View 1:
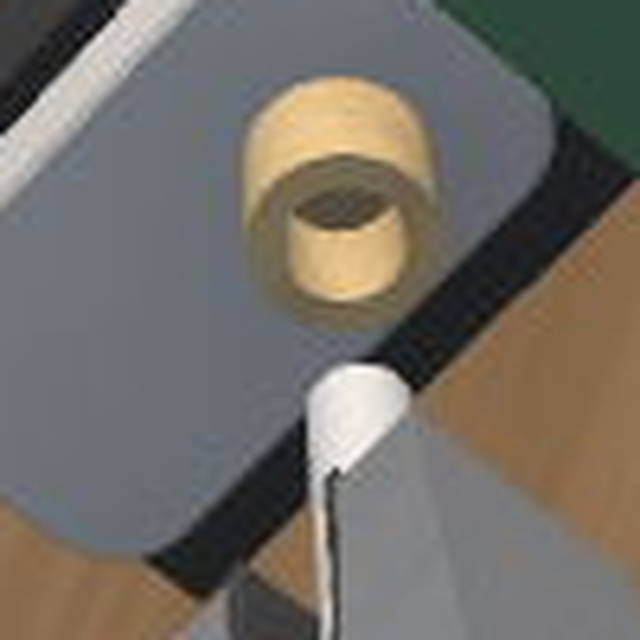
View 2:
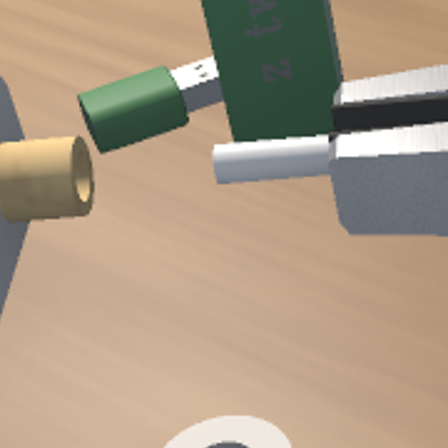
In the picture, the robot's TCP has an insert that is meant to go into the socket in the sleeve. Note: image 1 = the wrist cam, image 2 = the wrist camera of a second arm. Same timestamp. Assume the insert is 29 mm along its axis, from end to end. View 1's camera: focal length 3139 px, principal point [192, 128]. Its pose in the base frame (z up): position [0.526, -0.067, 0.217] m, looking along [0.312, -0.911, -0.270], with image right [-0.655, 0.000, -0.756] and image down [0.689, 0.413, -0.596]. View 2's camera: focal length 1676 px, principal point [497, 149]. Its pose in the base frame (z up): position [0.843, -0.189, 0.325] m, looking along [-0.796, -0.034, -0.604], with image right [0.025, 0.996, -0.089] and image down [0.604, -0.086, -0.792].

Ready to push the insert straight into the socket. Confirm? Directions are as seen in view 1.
Yes. It's lined up and straight, so push it straight in.
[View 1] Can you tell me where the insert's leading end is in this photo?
[360, 412]
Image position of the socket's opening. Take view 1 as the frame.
[344, 244]
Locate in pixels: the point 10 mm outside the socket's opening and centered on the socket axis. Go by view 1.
[350, 306]
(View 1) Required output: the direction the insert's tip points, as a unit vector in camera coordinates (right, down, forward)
[0.00, -0.41, 0.91]
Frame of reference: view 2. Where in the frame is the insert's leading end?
[217, 164]
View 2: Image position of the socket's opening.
[82, 176]
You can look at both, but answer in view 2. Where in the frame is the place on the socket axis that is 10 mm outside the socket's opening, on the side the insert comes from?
[136, 171]
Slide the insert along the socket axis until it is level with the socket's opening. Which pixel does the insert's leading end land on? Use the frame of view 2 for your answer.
[82, 176]
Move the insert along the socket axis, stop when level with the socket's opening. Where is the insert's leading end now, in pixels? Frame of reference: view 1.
[343, 244]
